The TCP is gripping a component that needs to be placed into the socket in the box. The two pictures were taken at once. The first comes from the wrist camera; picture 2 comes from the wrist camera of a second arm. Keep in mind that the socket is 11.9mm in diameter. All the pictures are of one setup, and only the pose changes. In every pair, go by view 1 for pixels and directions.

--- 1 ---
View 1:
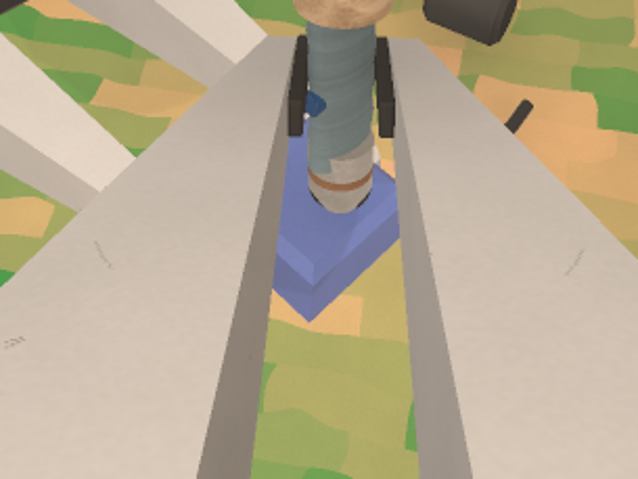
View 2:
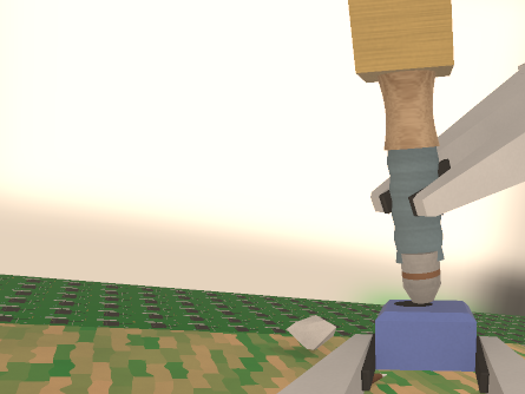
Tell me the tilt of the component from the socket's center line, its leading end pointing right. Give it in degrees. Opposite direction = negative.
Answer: +4

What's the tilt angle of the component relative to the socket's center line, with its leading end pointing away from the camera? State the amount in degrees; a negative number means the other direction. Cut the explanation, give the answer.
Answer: -10

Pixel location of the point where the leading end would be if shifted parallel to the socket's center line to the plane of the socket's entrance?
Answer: (339, 202)

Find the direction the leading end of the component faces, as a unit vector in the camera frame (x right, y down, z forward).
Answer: [-0.01, 0.81, 0.59]

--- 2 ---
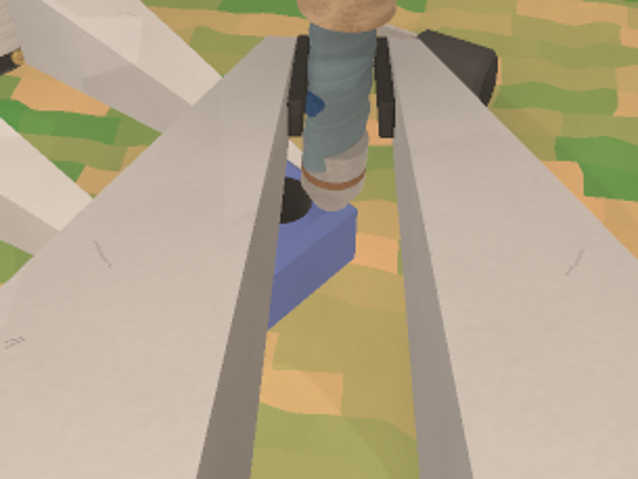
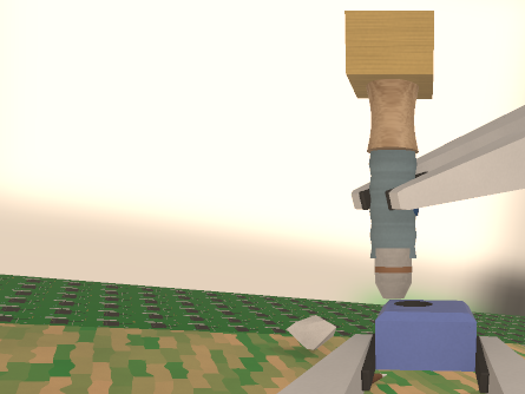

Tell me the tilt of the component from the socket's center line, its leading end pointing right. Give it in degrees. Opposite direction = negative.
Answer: -2

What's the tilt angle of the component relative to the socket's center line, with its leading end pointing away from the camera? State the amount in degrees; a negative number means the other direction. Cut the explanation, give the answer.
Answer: +1

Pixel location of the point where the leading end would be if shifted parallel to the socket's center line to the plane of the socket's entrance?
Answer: (330, 200)

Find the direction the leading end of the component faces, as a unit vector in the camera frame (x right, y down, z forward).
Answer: [-0.06, 0.79, 0.61]

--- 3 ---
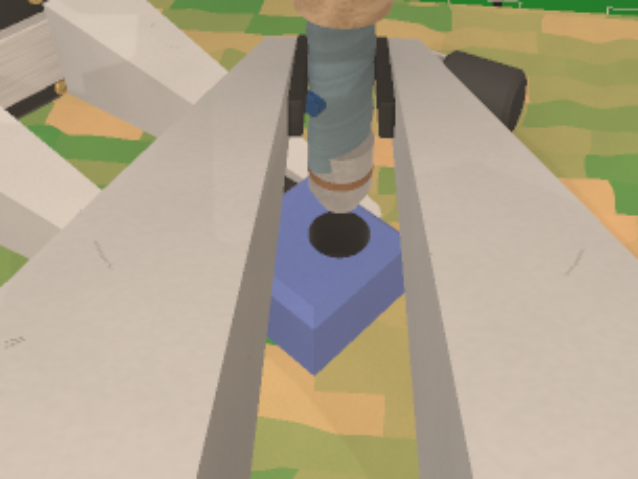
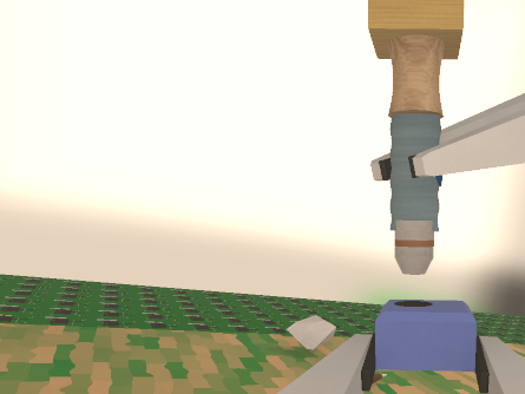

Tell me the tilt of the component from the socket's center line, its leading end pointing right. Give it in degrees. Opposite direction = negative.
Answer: 0

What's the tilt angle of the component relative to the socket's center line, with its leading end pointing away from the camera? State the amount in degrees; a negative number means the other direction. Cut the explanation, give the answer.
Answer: 0

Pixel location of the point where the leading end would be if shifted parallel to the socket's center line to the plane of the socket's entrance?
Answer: (339, 233)

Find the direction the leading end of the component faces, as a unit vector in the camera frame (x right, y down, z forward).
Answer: [-0.01, 0.81, 0.59]
